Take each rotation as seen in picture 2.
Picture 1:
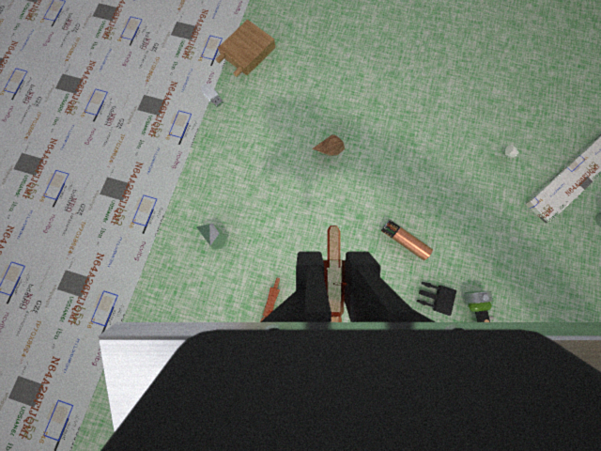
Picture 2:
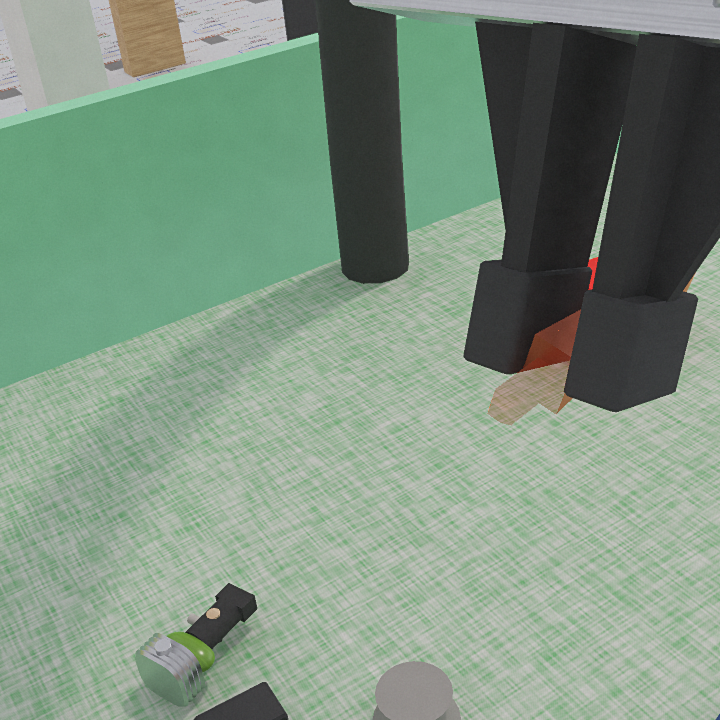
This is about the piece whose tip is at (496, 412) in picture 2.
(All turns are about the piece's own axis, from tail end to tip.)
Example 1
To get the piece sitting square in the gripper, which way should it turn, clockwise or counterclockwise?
counterclockwise
